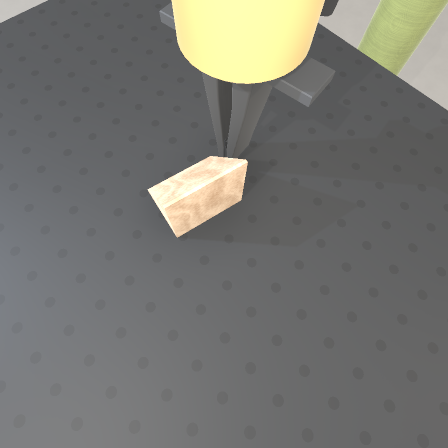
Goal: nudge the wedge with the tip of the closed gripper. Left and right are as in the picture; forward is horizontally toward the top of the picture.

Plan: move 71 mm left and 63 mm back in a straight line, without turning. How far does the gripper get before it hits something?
About 4 mm
